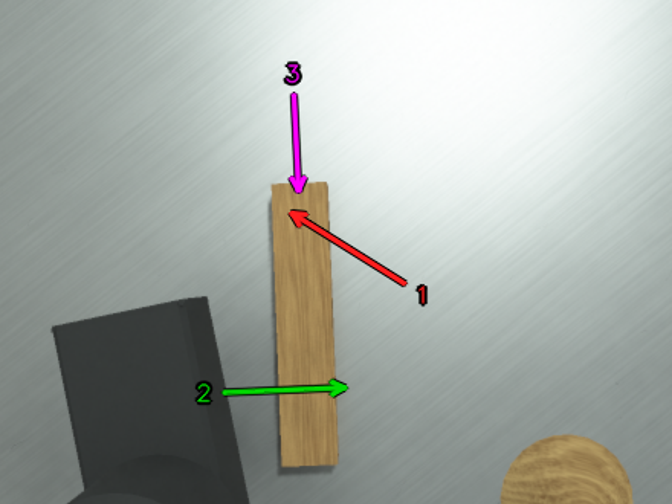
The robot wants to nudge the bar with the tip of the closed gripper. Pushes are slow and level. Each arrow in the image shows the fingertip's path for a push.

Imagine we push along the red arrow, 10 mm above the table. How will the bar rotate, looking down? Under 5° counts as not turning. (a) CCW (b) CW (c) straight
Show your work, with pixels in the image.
The push goes from [404, 283] to [292, 213].
In the image, it goes mostly left.
The center of mass is at [305, 322].
The push's line passes above the center of mass.
Pushing left, above the center of mass, turns it counterclockwise.
Answer: a
